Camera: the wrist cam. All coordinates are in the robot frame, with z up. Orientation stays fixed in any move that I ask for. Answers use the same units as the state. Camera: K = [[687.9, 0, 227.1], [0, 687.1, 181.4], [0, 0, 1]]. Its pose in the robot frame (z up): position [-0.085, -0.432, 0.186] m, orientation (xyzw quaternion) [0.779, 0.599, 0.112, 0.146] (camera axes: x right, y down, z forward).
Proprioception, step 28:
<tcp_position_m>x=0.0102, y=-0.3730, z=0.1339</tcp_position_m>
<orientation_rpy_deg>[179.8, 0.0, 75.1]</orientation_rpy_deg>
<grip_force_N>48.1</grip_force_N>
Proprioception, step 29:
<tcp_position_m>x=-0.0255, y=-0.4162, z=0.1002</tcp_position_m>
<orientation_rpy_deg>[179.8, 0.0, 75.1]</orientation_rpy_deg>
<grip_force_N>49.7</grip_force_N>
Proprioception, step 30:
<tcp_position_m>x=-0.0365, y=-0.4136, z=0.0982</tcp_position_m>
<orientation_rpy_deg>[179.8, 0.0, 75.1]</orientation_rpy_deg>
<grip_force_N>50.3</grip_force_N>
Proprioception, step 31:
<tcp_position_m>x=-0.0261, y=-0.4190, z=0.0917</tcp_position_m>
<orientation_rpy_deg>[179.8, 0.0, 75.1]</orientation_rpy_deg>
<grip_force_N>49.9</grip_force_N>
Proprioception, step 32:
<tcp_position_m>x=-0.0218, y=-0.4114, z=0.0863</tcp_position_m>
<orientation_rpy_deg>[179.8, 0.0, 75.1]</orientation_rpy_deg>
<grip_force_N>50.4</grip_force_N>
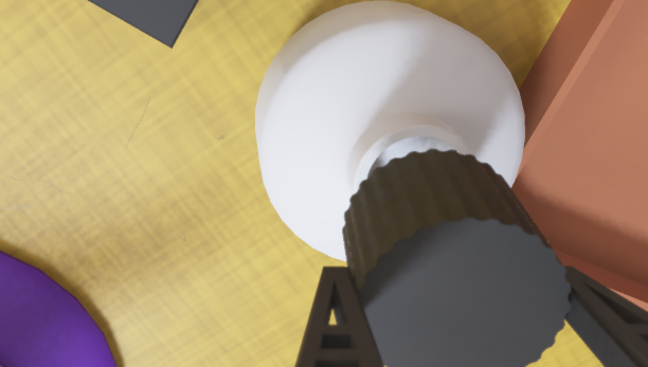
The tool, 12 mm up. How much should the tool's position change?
x=0.0000, y=0.0000, z=0.0120
